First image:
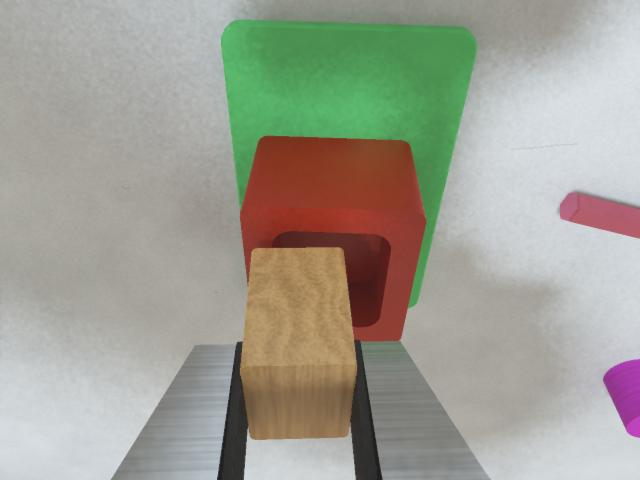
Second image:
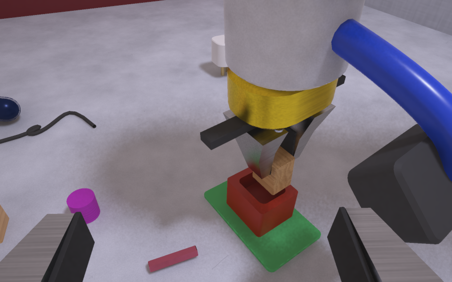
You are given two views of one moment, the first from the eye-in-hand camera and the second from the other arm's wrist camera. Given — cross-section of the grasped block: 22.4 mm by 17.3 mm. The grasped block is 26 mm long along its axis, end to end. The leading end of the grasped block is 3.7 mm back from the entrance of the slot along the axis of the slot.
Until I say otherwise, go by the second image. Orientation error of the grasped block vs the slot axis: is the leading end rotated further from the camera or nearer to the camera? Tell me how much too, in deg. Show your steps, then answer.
If it were straight, the grasped block would be seen about 45° from end-on
It's seen about 41° from end-on
Its rear end leans 45 - 41 = 4° nearer to the camera, so its leading end points further from the camera
Answer: 4 degrees further

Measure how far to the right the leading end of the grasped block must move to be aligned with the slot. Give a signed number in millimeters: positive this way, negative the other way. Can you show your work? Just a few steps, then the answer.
Leading end at (271, 179), slot at (262, 185)
Gap along the axis ≈ 3.7 mm
Pushed straight in, it lands at (270, 183)
Its miss has a component of 8.2 px to the right
Scale that way ≈ 1.41 px/mm
Offset = 8.2 / 1.41 = 5.8 mm
Answer: -5.8

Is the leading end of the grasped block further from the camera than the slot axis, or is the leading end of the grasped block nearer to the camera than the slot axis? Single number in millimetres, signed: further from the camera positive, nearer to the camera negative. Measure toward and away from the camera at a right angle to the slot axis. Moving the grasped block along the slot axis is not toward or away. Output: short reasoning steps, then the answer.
The second image: leading end at (271, 179), slot at (262, 185)
The first image: leading end at (298, 288), slot at (329, 283)
Let g be the gap along the axis, d the offset away from the second image's camera, and s the offset to the right in the second image
s ≈ 5.8 mm
In the second image it looks 4.9 mm out along the axis: 0.69 g + 0.72 d - 0.01 s = 4.9
In the first image it looks -6.3 mm across the axis (right is positive): -0.75 d - 0.66 s = -6.3
Solving: g = 3.7 mm, d = 3.3 mm
Answer: +3.3

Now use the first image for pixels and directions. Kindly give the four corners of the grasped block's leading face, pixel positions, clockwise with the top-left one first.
(251, 248), (344, 247), (338, 323), (258, 324)

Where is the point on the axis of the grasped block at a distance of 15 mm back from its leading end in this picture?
(298, 350)

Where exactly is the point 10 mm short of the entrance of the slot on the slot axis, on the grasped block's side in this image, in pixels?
(328, 321)

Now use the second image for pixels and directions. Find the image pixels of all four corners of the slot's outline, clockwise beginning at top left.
(236, 180), (261, 167), (288, 190), (262, 205)

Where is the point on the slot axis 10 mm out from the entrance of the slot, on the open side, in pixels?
(263, 175)

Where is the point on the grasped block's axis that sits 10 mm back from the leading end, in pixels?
(272, 170)

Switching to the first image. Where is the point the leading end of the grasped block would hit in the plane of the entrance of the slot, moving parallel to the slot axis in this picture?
(299, 275)

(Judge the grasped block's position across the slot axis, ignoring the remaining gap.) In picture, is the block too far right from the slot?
No

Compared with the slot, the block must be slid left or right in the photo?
Right

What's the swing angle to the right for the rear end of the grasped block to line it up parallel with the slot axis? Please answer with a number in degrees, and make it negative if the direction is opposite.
-4

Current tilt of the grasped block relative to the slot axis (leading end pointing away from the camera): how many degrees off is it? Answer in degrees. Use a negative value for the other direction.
+1
